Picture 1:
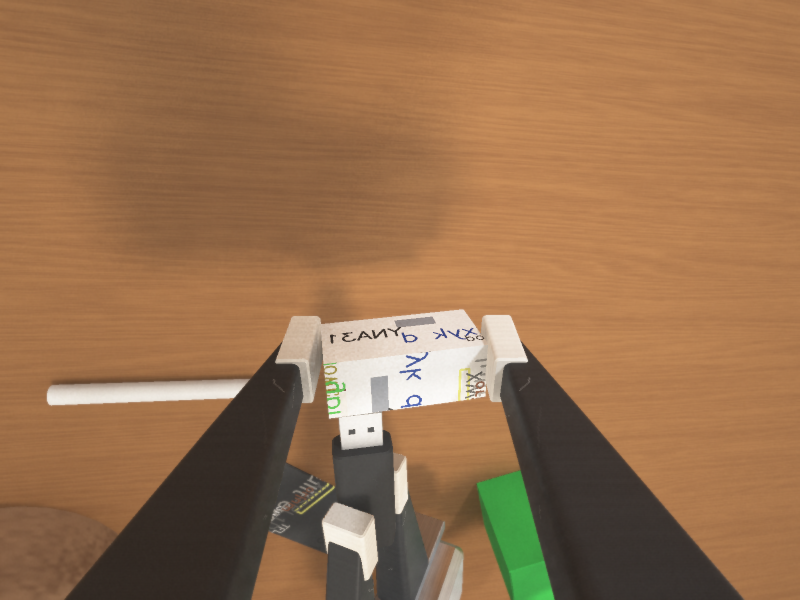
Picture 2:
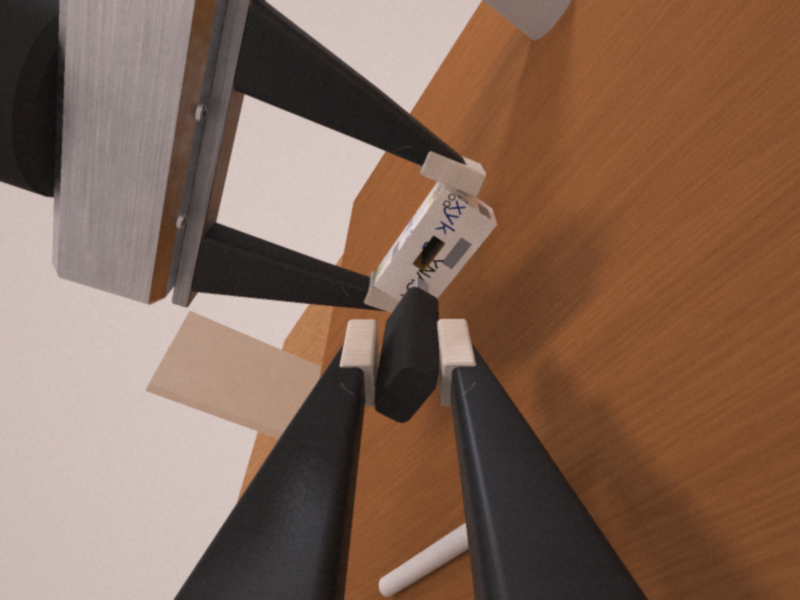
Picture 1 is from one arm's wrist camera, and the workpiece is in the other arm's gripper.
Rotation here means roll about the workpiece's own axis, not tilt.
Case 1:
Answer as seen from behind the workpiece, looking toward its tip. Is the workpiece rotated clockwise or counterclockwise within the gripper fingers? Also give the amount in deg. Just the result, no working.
clockwise, 32 degrees
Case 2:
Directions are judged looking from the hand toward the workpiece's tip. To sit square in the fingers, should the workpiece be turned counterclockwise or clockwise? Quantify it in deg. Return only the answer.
counterclockwise, 32 degrees
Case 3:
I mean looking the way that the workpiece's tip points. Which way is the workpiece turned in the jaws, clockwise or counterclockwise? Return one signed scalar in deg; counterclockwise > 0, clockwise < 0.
-32
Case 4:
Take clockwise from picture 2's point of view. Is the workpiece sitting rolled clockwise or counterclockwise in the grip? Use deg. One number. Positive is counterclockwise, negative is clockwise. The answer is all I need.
-32
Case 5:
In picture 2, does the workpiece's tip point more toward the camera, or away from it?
away
